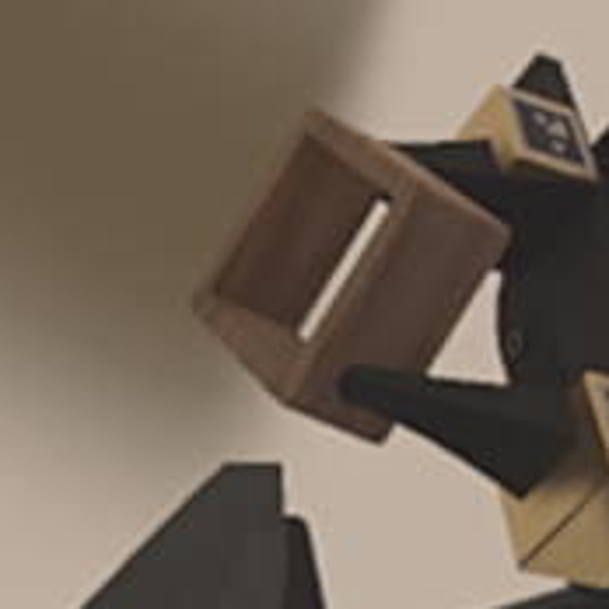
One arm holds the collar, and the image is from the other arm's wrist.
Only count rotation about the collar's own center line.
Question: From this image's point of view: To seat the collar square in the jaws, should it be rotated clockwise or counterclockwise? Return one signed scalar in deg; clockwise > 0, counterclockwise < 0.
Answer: 28
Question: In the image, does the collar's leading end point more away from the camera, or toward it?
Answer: toward
